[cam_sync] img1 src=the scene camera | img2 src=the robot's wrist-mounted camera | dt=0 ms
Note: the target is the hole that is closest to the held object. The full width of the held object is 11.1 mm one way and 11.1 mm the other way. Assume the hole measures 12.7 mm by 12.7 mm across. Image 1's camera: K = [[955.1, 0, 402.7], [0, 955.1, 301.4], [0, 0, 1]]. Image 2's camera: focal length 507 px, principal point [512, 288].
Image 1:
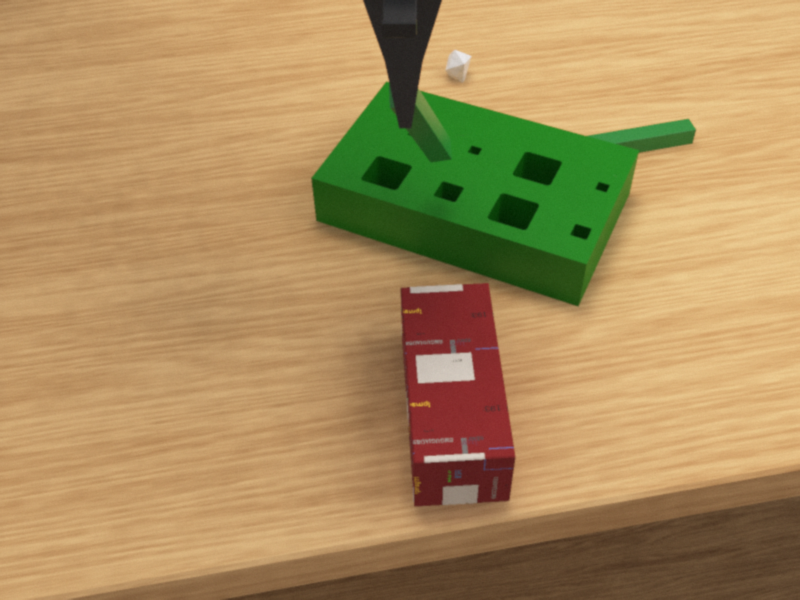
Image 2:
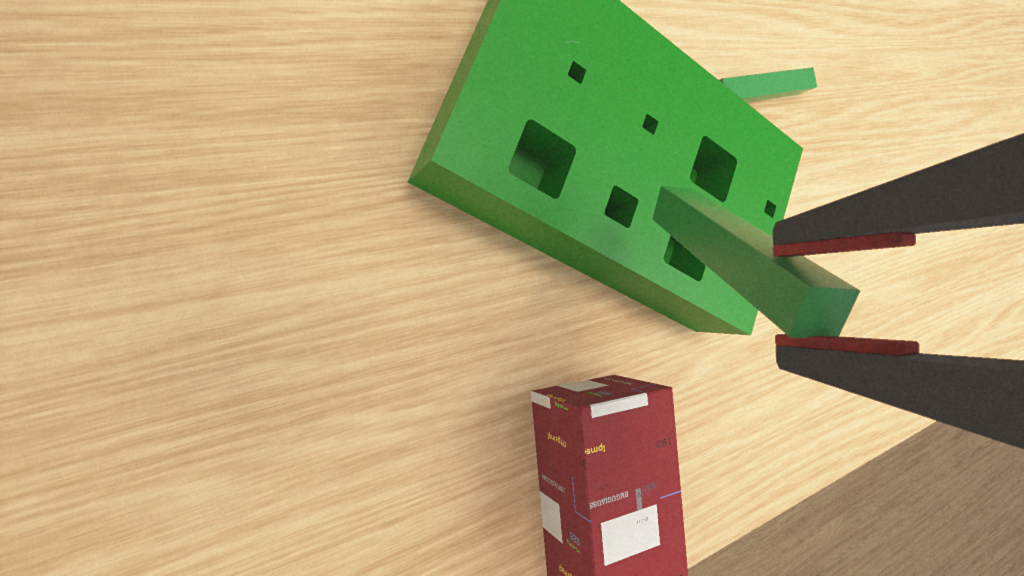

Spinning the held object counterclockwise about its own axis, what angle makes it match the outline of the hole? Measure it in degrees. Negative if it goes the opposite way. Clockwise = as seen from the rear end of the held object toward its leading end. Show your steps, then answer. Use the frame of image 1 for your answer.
Across its leading end, its midline runs from [429, 152] to [451, 148]
Matched to the hole, that would run from [430, 147] to [450, 153]
So it's rolled about 24° counterclockwise
Answer: -24
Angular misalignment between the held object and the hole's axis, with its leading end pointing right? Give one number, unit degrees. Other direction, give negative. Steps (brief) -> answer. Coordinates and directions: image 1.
Leading end at [440, 150]
30 mm back along its center line: [425, 128]
If it were straight, that would be at [441, 101]
The difference has a component of 15.3 px left
At about 2.13 px/mm, that's 15.3 / 2.13 = 7.2 mm
Its rear end leans asin(7.2 / 30) = 14° that way, so its leading end points right
Answer: +14
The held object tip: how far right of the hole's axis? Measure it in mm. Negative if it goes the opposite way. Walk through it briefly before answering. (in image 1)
Leading end at [440, 150], hole at [448, 191]
Gap along the axis ≈ 32.5 mm
Pushed straight in, it lands at [439, 198]
Its miss has a component of 9.3 px left
Scale that way ≈ 1.91 px/mm
Offset = 9.3 / 1.91 = 4.9 mm
Answer: -4.9
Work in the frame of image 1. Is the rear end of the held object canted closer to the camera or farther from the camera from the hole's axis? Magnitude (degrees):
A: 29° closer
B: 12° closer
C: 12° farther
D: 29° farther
A
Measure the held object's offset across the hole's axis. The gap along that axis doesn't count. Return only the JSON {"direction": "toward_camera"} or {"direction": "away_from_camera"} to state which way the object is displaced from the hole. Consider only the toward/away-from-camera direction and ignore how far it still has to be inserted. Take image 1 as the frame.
{"direction": "toward_camera"}
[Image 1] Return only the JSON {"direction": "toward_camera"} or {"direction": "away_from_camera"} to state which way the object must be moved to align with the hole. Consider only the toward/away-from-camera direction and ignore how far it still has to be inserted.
{"direction": "away_from_camera"}
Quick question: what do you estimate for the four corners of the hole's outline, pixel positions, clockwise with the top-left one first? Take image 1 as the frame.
[442, 180], [464, 187], [455, 202], [432, 195]
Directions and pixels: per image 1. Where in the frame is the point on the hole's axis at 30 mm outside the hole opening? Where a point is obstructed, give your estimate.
[450, 147]
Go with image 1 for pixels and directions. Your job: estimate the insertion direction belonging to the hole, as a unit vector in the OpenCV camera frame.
[0.01, 0.65, 0.76]
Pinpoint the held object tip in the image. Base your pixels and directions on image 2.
[672, 204]
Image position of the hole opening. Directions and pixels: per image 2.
[621, 206]
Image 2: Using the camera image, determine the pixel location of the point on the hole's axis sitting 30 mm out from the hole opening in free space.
[679, 190]
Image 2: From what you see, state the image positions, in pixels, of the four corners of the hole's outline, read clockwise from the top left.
[614, 184], [639, 199], [629, 229], [603, 214]
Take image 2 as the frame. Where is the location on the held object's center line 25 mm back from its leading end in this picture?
[711, 232]
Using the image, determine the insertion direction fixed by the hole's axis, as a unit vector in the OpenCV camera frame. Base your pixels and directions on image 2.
[-0.42, 0.03, 0.91]
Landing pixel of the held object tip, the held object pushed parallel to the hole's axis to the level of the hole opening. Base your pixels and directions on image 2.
[611, 219]
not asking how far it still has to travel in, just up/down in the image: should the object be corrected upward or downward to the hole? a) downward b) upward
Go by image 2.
b
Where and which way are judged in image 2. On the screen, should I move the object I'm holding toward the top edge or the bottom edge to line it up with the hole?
top
